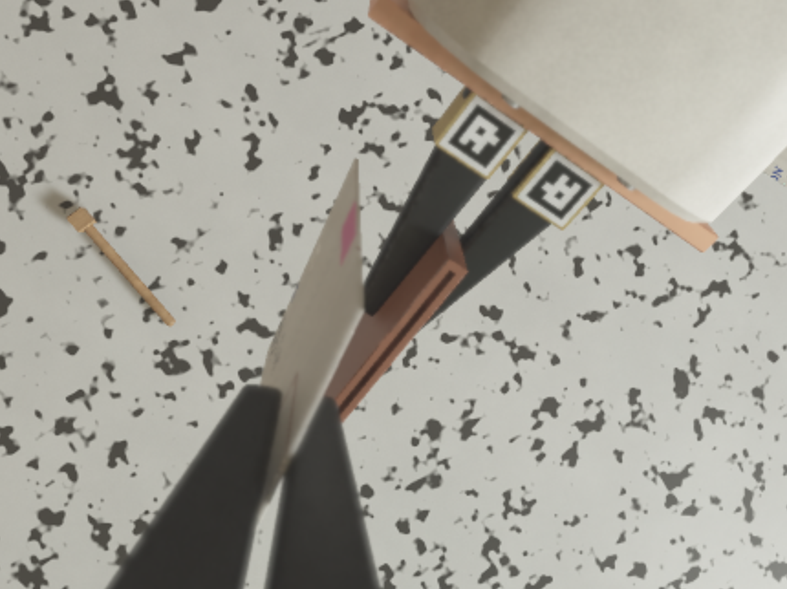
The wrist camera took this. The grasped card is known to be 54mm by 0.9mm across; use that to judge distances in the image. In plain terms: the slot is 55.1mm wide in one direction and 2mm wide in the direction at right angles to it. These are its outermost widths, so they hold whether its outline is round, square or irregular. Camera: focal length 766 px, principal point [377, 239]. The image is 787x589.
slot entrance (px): [390, 349]
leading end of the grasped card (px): [311, 258]
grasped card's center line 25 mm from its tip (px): [305, 298]
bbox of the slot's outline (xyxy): [330, 271, 455, 420]
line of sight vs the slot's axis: 33 degrees
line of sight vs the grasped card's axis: 20 degrees
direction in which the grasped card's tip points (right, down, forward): [-0.03, -0.32, 0.95]
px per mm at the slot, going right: 3.8
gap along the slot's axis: 4 mm
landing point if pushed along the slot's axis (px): [312, 250]
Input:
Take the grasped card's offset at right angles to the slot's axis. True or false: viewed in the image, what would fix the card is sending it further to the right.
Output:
True
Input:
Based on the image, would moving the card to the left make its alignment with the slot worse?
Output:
Yes
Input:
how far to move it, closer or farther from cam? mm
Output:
farther, 28 mm
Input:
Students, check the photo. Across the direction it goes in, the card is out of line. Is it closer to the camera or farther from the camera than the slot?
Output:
Closer
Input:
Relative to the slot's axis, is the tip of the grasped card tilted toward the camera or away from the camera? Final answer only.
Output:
away
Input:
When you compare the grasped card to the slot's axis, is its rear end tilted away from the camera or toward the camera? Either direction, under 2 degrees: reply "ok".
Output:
toward
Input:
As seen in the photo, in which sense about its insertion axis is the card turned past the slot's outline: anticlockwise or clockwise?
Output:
anticlockwise
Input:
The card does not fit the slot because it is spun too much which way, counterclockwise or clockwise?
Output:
counterclockwise
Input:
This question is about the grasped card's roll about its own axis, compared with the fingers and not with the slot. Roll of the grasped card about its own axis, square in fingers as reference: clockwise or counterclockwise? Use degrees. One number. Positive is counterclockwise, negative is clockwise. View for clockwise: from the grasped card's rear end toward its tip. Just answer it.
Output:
-13
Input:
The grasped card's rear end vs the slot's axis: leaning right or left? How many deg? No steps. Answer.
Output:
1 degree right
